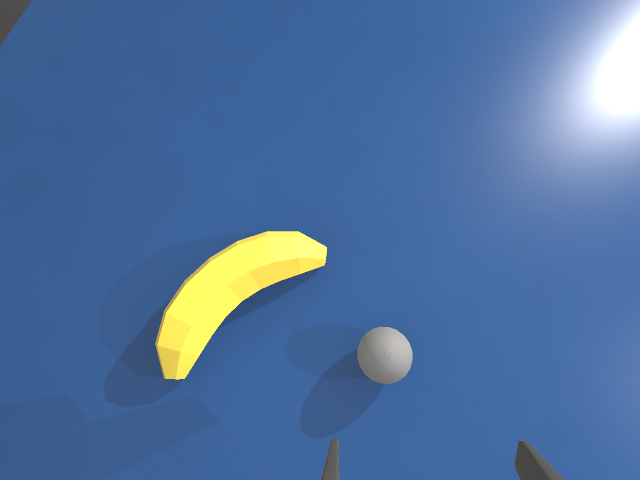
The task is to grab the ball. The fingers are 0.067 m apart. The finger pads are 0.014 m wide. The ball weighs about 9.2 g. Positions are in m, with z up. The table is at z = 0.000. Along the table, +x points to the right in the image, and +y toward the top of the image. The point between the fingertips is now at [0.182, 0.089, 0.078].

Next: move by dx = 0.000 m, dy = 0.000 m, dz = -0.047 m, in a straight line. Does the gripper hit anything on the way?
No
